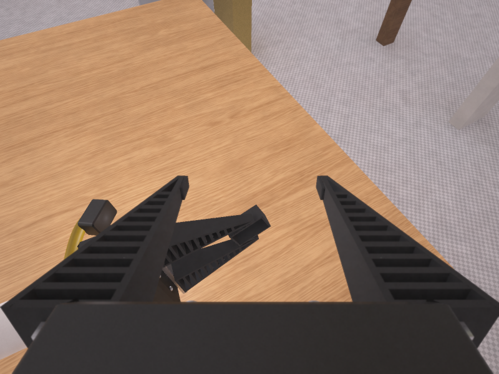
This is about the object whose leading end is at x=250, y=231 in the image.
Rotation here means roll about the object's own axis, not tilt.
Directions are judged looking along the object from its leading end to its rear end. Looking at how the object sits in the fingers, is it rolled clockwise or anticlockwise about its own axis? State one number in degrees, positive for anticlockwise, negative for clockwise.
18

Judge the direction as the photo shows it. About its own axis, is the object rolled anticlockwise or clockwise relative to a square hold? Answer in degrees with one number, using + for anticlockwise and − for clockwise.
18
